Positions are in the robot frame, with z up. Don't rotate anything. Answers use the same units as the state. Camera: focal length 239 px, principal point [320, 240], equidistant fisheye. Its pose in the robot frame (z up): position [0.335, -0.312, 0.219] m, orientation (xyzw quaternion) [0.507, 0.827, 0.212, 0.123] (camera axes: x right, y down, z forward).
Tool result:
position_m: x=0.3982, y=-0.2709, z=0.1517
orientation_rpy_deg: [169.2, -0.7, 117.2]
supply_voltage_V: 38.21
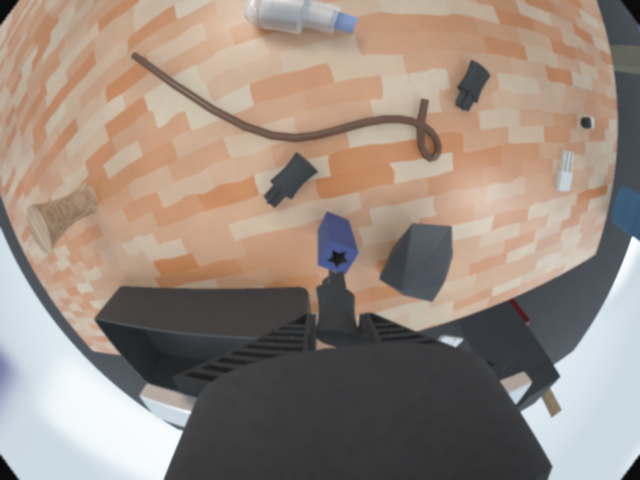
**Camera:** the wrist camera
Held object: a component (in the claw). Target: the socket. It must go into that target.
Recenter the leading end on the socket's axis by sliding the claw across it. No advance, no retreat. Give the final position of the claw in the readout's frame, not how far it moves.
x=0.3989, y=-0.2666, z=0.1517
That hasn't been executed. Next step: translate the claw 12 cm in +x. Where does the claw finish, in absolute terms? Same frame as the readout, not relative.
x=0.5182, y=-0.2709, z=0.1517
